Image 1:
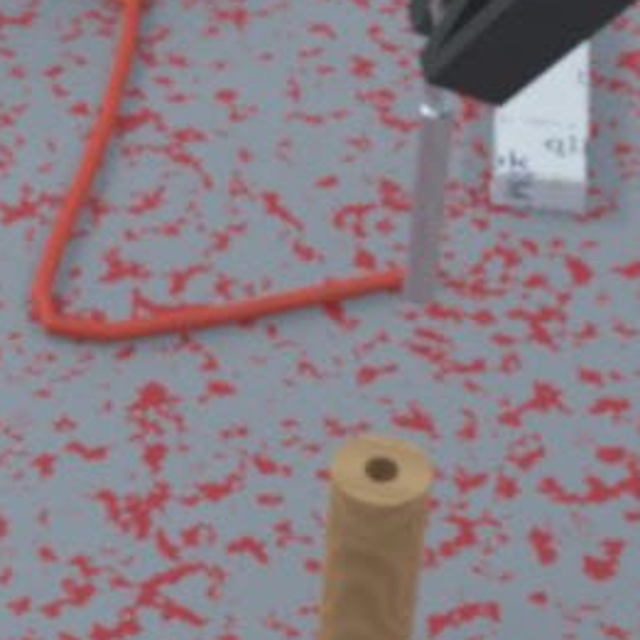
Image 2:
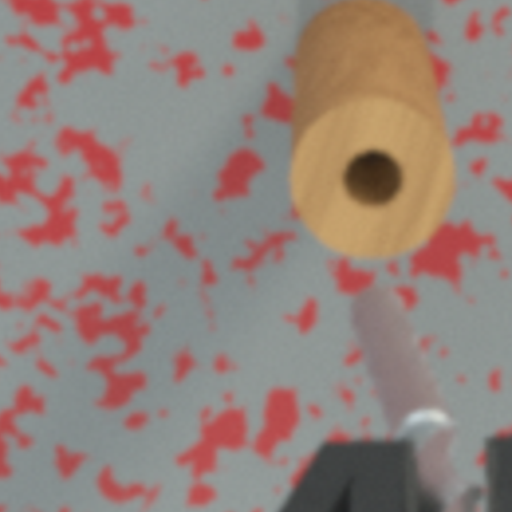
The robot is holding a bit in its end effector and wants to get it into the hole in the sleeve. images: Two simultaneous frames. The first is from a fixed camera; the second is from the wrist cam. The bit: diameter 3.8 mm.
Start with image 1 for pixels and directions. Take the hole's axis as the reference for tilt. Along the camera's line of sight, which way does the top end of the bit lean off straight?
Away from the camera
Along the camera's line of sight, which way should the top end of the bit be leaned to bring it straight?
Toward the camera
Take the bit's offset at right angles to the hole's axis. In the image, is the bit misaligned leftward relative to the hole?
No
